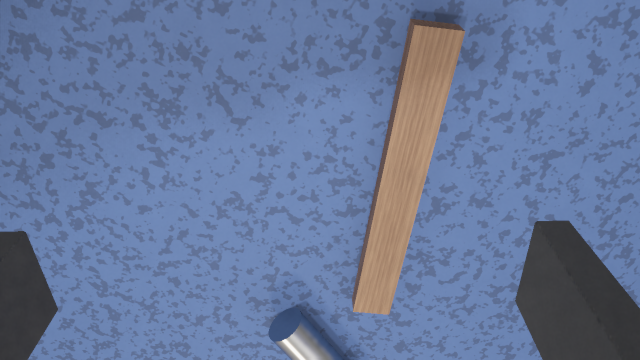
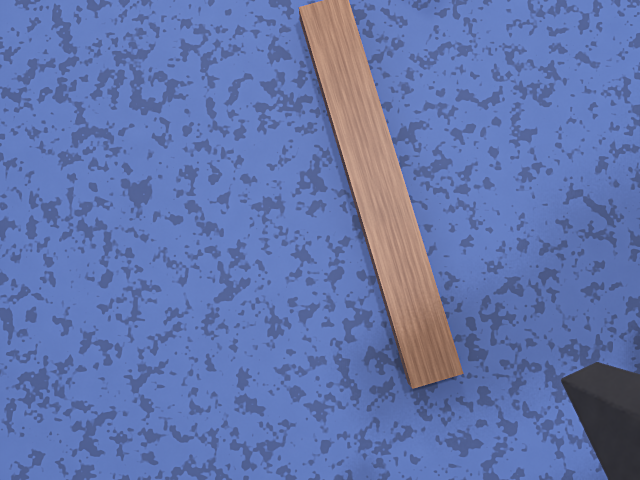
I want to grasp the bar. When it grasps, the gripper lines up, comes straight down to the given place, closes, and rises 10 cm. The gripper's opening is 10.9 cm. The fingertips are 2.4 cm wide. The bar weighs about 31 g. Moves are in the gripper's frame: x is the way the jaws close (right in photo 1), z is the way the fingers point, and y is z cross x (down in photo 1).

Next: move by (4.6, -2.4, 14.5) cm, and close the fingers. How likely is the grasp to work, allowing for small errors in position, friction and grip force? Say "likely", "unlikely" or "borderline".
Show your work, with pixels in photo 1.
Open fingertips: (280, 12) and (521, 6)
Their height above the table: 0.7 cm
Way in: clear.
The fingers overlap it by 0.5 cm from their tips.
Width at the pads: 2.3 cm
Once gripped, the pads press on it head-on.
Weight: about 31 g
Center of mass: (398, 189), 8.9 cm horizontally from the middle of where it's gripped
The pads can hold that.
Answer: likely

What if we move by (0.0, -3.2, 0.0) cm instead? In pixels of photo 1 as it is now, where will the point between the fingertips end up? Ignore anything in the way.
(272, 142)

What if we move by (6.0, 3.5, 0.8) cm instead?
(508, 340)

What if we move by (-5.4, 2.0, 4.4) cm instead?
(128, 228)
